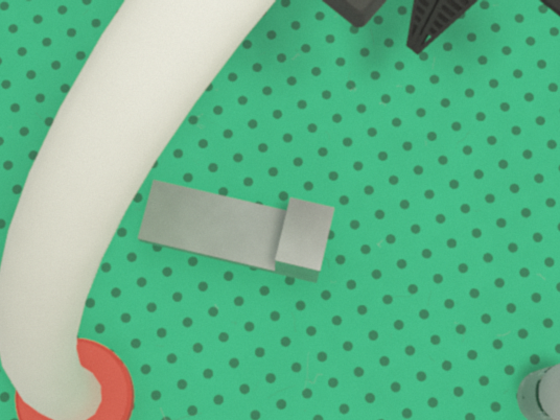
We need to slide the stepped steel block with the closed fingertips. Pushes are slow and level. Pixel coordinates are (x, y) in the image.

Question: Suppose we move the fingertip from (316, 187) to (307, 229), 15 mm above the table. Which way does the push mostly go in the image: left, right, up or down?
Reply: down

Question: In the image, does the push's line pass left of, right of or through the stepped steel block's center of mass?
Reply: Right of it

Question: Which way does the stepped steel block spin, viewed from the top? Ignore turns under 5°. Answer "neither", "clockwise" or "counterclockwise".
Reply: clockwise
